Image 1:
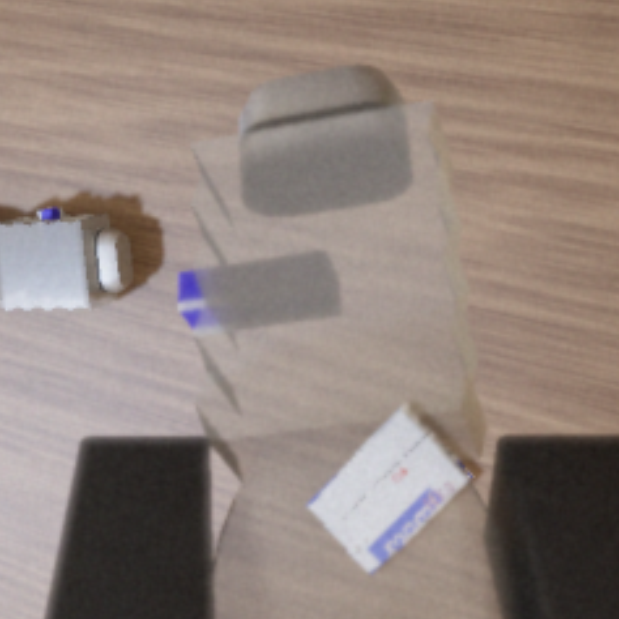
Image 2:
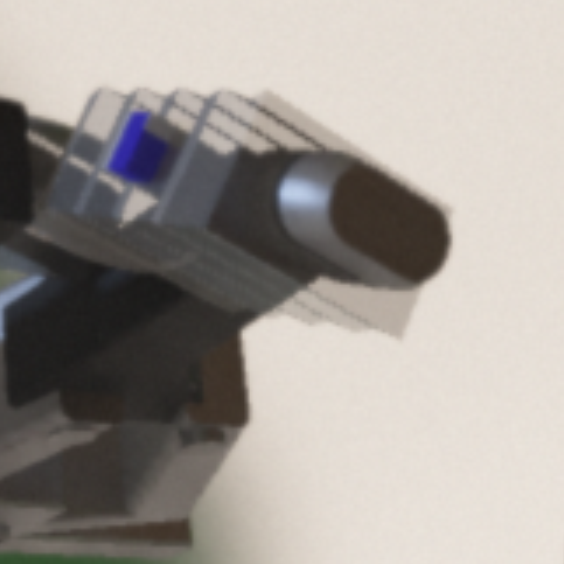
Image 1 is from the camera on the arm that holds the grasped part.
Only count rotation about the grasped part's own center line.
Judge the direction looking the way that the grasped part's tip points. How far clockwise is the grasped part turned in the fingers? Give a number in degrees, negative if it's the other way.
-17
